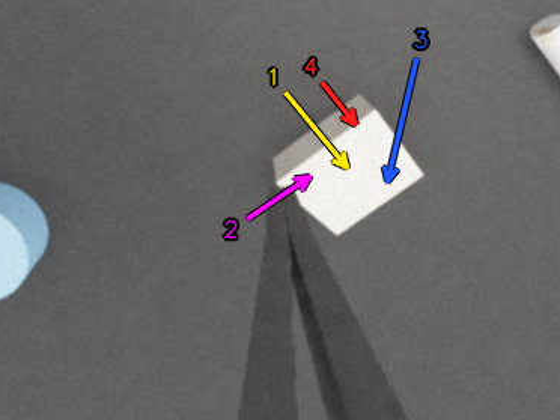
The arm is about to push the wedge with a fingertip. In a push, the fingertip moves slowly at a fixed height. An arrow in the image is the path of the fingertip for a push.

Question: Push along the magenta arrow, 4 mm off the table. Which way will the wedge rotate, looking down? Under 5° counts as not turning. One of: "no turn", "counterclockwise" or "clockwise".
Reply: no turn
